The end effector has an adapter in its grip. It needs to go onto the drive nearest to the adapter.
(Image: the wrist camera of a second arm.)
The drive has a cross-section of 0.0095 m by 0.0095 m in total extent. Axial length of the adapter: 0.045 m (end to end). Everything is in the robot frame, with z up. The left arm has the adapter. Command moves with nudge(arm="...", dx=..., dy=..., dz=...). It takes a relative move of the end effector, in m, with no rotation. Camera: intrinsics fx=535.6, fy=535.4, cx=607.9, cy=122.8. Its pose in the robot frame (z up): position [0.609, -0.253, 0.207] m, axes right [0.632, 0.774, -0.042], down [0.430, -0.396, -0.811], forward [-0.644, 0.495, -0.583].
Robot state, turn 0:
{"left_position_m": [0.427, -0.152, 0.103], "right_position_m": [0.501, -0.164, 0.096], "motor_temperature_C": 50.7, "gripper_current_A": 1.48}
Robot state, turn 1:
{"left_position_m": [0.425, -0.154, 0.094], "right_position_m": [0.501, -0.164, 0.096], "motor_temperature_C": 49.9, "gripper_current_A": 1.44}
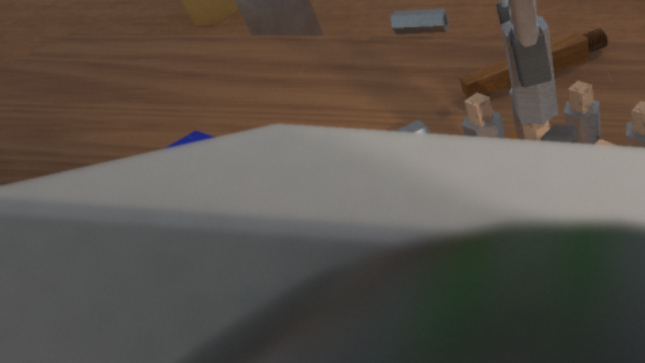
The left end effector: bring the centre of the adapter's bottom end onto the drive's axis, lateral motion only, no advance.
nudge(arm="left", dx=-0.002, dy=-0.001, dz=0.000)
